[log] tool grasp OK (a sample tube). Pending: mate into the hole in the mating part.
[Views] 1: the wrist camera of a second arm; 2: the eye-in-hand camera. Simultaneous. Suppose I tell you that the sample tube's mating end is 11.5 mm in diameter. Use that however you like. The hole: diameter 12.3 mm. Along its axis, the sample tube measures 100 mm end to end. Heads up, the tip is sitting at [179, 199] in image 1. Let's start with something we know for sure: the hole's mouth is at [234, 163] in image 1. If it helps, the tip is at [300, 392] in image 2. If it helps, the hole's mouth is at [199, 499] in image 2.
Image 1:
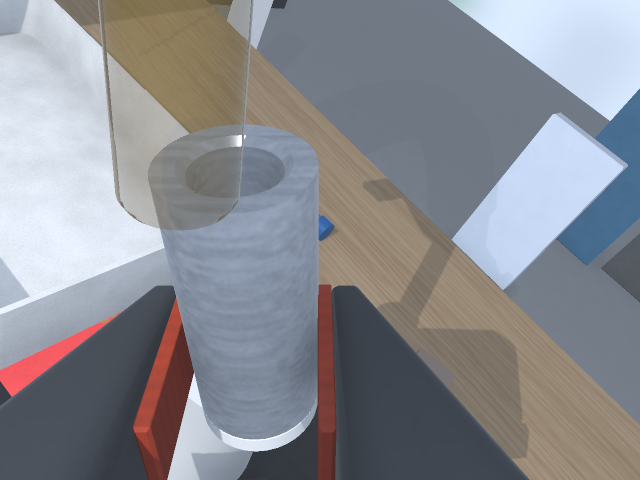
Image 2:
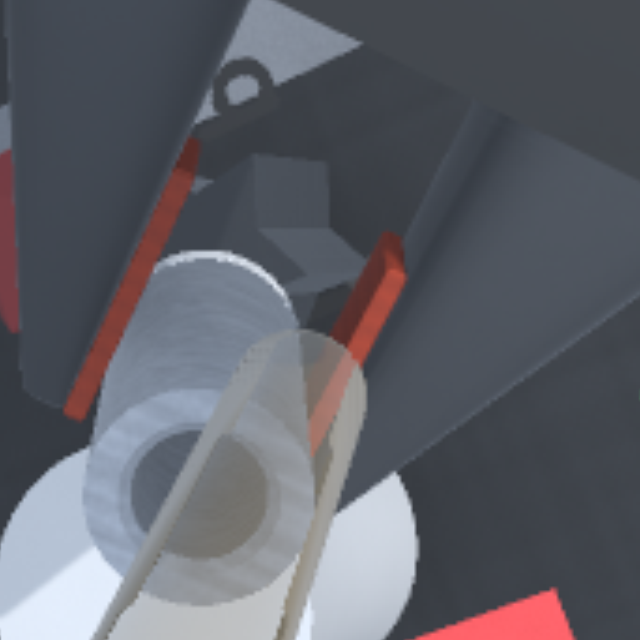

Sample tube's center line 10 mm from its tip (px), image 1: [178, 100]
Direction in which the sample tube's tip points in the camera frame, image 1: [-0.14, 0.80, 0.58]
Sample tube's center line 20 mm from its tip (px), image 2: [267, 472]
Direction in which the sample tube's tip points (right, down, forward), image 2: [0.12, -0.41, 0.90]
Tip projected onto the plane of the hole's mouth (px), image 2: [299, 375]
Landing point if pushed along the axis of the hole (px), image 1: [187, 236]
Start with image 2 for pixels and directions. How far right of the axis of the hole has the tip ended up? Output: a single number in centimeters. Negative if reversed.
0.9
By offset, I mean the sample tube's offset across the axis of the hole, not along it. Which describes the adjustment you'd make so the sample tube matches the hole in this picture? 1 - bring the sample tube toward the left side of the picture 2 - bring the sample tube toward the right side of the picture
1
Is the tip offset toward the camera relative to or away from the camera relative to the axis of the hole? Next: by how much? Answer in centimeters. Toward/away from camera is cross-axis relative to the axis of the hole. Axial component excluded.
Toward, 1.1 cm
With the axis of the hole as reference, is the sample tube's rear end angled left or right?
Left
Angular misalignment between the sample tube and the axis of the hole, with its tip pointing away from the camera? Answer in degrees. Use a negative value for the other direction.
0
